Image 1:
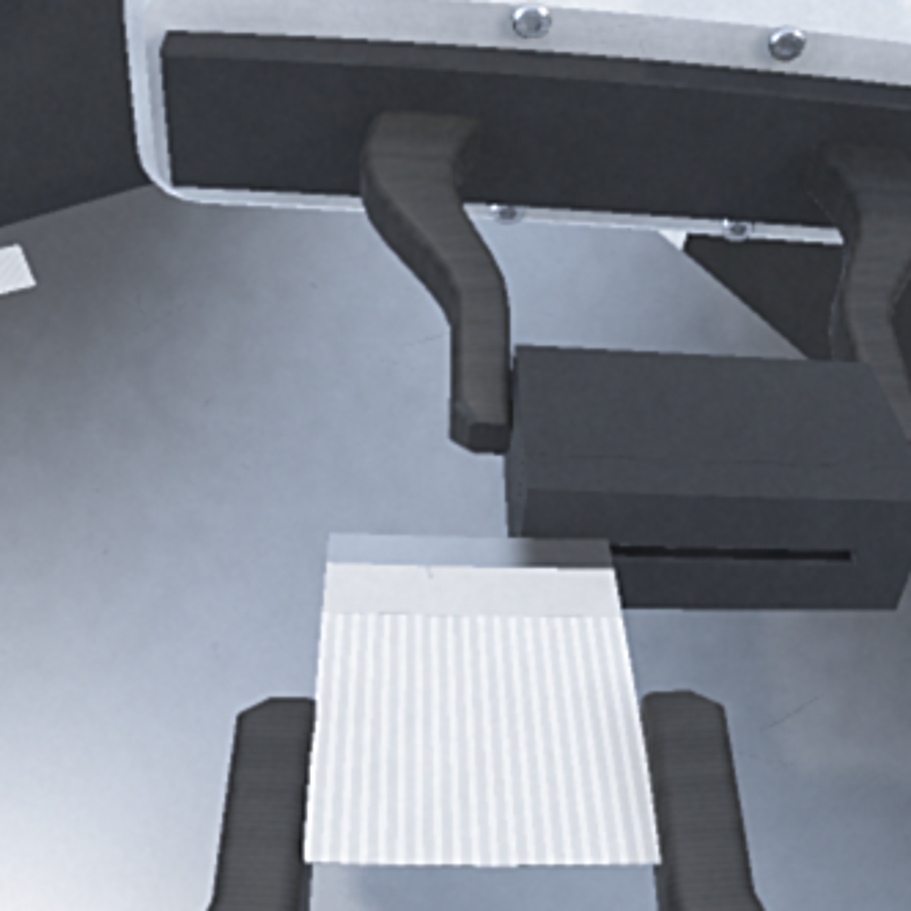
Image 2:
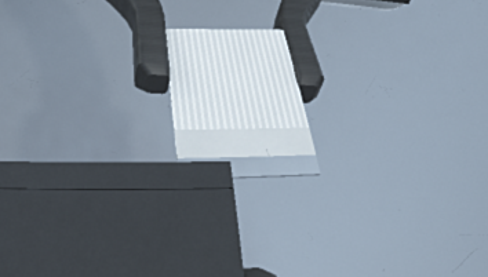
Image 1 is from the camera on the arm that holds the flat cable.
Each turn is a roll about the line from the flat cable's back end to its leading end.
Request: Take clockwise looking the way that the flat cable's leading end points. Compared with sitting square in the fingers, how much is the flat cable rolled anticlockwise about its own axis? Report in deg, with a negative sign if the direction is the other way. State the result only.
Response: -4
